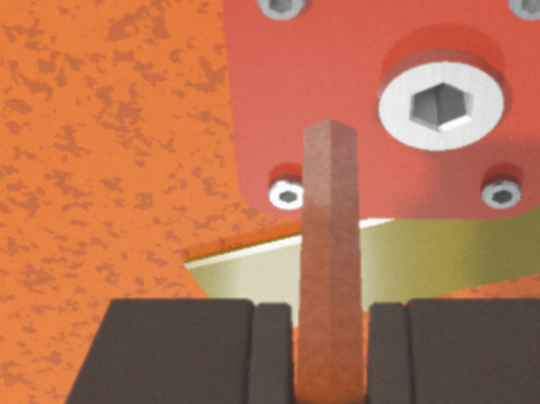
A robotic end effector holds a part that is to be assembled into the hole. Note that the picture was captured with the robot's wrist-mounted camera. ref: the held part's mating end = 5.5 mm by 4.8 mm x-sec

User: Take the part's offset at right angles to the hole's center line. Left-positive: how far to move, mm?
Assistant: -10.6 mm
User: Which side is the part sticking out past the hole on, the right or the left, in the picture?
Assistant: left
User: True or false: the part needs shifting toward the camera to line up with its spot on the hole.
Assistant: False
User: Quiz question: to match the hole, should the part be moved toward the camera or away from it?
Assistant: Away from it
